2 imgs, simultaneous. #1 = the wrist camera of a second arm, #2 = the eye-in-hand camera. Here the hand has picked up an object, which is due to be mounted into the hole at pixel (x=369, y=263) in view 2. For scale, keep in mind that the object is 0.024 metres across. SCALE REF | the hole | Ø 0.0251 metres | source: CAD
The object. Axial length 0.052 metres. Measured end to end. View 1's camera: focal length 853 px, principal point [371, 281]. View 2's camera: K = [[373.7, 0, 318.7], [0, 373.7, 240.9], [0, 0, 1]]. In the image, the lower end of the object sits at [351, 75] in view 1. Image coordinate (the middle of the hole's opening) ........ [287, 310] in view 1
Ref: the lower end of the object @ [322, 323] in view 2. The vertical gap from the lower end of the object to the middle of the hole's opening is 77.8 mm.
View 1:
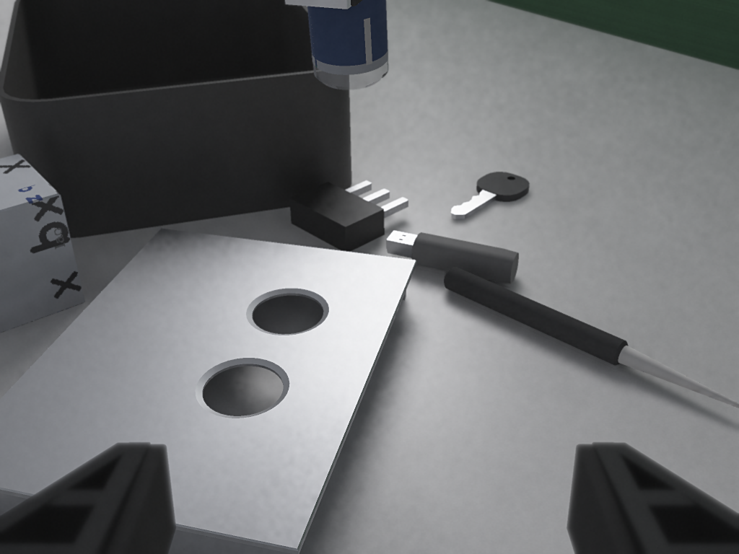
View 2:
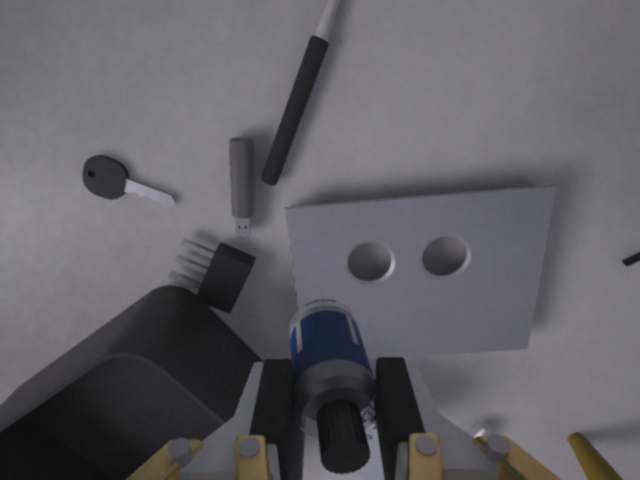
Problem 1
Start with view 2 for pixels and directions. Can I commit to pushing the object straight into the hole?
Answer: Not yet. Swing the object's tail end 6° to the left, pivoting on its leading end. Shift the object 24.3 mm to the right and 19.5 mm away from the viewer. Then push it straight in.
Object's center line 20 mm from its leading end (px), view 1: [347, 15]
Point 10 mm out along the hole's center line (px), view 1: [285, 287]
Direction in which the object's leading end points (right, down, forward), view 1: [0.05, 0.78, 0.63]
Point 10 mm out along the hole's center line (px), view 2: [371, 271]
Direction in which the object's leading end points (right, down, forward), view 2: [-0.10, -0.41, 0.91]
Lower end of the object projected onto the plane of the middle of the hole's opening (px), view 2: [322, 237]
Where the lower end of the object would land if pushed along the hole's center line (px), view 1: [356, 279]
